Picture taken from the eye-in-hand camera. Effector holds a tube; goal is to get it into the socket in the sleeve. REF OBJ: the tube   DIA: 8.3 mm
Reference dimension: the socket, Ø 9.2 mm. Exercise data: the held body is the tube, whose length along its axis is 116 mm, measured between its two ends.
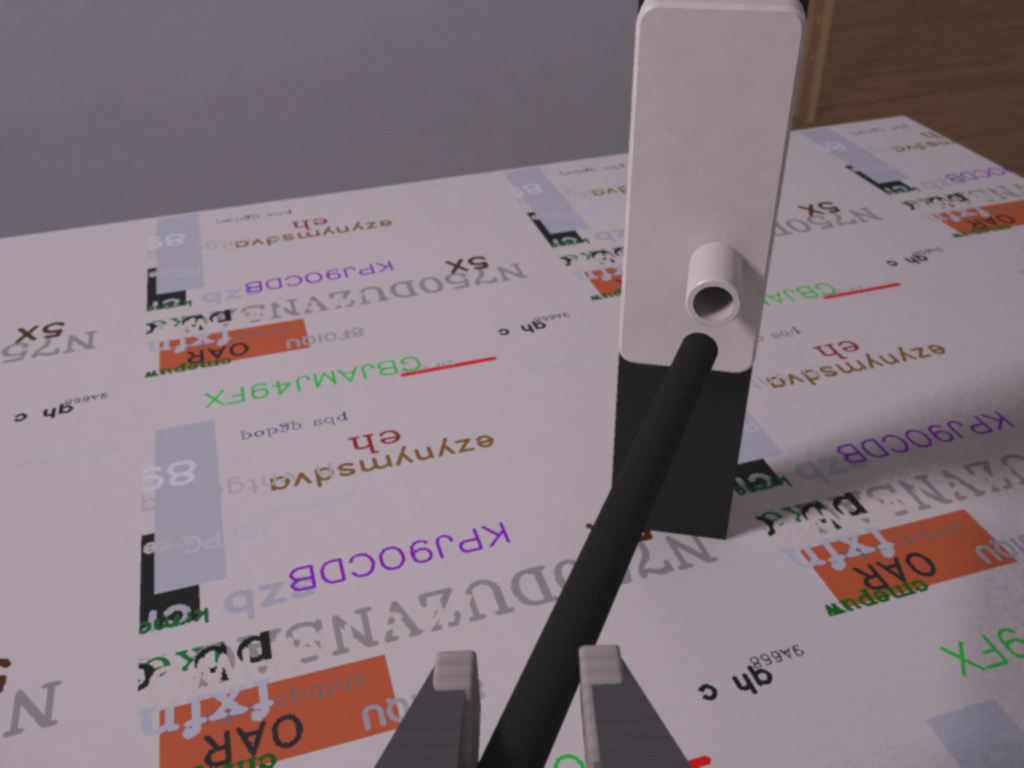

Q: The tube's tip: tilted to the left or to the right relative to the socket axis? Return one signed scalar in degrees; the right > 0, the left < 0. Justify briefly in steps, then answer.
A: Tip at [699, 348]
50 mm back along its center line: [636, 489]
If it were straight, that would be at [687, 497]
The difference has a component of 52.4 px to the left
At about 5.59 px/mm, that's 52.4 / 5.59 = 9.4 mm
Its tail end leans asin(9.4 / 50) = 11° that way, so its tip points to the right
Final answer: 11
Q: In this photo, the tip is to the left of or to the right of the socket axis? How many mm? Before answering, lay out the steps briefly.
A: Tip at [699, 348], socket at [713, 303]
Gap along the axis ≈ 11.7 mm
Pushed straight in, it lands at [701, 321]
Its miss has a component of 10.3 px to the left
Scale that way ≈ 4.43 px/mm
Offset = 10.3 / 4.43 = 2.3 mm
Final answer: 2.3 mm left
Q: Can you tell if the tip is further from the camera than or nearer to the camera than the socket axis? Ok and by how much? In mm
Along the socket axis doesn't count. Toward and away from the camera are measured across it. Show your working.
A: Tip at [699, 348], socket at [713, 303]
Gap along the axis ≈ 11.7 mm
Pushed straight in, it lands at [701, 321]
Its miss has a component of 18.3 px further from the camera
Scale that way ≈ 3.76 px/mm
Offset = 18.3 / 3.76 = 4.9 mm
Final answer: 4.9 mm further
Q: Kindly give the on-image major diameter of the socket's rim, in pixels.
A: 41
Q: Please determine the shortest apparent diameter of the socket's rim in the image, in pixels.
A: 35
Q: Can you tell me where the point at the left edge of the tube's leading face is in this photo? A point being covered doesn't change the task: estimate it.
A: [681, 345]
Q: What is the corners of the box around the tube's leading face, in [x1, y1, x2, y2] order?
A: [681, 332, 718, 364]
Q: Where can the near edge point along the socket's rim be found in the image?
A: [714, 286]
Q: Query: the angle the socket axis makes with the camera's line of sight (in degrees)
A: 30
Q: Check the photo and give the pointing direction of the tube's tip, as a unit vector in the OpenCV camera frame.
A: [0.38, -0.54, 0.75]
